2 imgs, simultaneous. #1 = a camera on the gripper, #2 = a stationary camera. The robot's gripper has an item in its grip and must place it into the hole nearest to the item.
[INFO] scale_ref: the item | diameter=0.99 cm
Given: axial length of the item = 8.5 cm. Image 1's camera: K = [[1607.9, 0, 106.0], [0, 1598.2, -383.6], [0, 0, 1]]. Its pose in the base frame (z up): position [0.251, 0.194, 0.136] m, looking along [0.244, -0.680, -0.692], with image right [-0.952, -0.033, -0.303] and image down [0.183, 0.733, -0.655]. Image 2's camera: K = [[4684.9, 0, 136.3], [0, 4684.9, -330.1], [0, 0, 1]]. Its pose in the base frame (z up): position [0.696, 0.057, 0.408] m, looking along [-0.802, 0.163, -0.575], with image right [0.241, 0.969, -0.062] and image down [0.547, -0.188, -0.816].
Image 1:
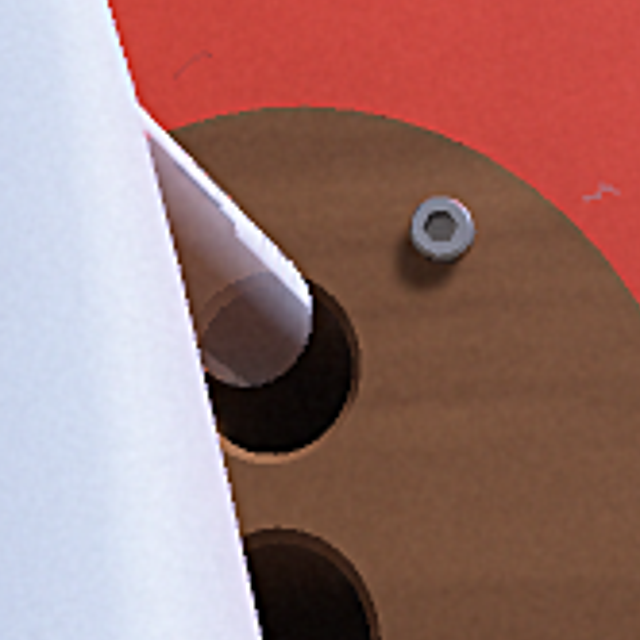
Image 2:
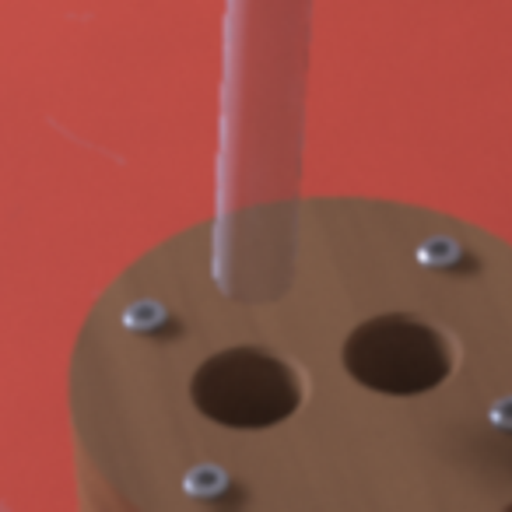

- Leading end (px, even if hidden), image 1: (250, 318)
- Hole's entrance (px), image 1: (270, 364)
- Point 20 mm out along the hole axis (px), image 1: (206, 274)
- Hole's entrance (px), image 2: (250, 387)
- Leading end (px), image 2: (253, 279)
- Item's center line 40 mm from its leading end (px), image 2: (267, 36)
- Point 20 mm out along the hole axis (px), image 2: (242, 267)
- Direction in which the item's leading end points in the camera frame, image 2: [-0.03, 0.79, 0.61]
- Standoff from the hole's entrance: 15.7 mm
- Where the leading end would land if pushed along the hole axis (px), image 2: (259, 372)
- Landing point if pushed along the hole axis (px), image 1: (297, 385)
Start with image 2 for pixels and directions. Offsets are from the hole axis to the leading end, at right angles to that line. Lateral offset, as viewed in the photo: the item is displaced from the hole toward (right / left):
Right
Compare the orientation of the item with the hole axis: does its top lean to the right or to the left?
Right
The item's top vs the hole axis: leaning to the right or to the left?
Right
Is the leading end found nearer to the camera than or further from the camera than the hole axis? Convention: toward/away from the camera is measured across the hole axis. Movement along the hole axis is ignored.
Further
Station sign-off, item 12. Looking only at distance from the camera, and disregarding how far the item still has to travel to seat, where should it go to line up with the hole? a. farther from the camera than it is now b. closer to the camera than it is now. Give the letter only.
b
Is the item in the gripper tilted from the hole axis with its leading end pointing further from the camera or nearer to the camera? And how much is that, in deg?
Further, 3°
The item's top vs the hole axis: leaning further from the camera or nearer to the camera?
Nearer
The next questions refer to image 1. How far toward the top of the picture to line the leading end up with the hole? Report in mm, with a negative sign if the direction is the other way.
1.9
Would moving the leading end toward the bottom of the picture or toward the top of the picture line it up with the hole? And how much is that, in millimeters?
Up, 1.9 mm
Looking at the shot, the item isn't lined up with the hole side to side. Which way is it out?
Right
